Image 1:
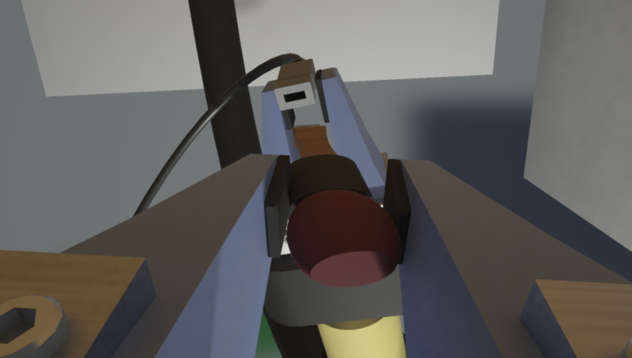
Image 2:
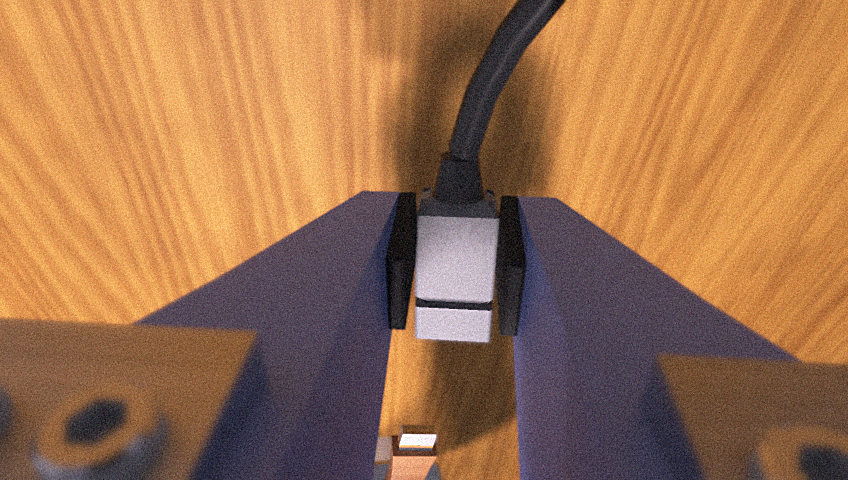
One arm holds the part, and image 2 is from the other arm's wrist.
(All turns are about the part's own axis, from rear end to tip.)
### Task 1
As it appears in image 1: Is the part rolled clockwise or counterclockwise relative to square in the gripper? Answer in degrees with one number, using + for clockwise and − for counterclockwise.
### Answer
-2
